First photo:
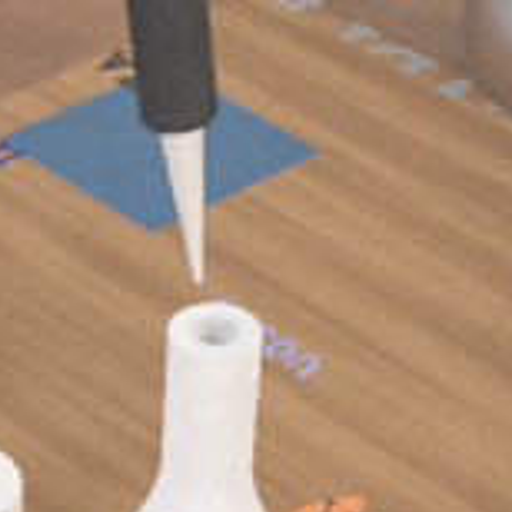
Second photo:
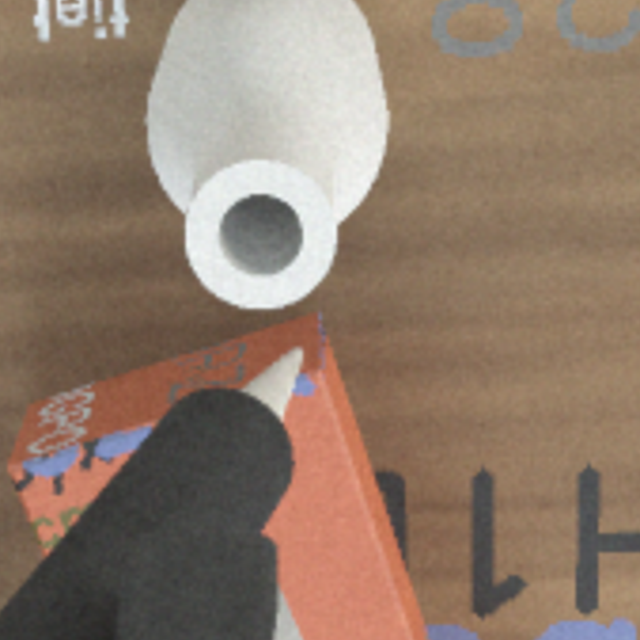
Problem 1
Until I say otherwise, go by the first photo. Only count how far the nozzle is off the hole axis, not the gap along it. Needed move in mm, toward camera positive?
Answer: -6.2 mm
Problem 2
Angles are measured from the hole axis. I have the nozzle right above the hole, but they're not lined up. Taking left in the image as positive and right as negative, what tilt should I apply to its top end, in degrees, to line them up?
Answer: -9.3°
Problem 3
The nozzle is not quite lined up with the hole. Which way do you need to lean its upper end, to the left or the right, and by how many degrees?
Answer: To the right, 9.3°
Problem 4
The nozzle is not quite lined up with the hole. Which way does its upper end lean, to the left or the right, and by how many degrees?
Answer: To the left, 9.3°
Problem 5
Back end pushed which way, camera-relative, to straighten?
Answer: Toward the camera.
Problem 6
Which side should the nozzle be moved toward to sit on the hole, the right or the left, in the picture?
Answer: right
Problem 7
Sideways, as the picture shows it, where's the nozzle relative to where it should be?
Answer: Too far left
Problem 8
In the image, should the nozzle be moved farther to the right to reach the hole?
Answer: Yes
